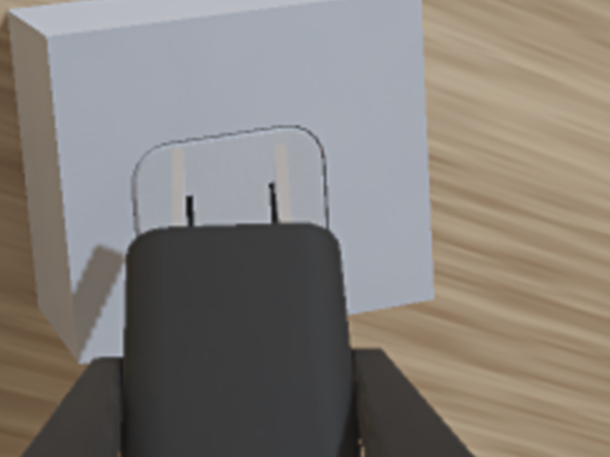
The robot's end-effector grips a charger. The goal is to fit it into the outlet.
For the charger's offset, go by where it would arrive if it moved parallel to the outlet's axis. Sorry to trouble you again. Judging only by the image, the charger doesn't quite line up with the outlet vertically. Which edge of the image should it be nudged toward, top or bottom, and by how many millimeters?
Bottom, 9.8 mm
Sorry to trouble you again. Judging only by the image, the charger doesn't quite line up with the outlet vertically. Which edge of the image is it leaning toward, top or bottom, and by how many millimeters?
Top, 9.8 mm
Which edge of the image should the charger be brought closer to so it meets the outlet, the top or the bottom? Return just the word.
bottom
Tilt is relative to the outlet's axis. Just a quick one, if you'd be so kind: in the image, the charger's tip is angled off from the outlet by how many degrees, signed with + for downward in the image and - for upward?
-30°
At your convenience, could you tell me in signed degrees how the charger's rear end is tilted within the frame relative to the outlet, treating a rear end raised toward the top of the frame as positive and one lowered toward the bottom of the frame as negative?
-30°
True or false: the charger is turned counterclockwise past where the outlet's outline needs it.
True
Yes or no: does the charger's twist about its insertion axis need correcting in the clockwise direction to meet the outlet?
Yes
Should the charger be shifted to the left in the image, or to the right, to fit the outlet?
It should be shifted to the right.
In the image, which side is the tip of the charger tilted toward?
Right
